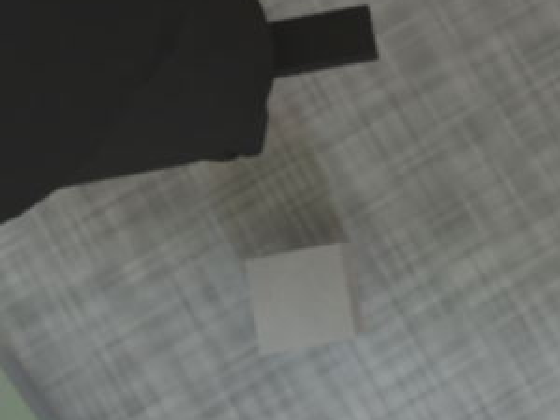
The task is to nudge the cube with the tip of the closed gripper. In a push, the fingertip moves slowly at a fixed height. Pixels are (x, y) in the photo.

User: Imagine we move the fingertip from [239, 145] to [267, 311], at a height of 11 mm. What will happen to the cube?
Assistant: It slides, and turns counterclockwise by about 30° (seen from above).
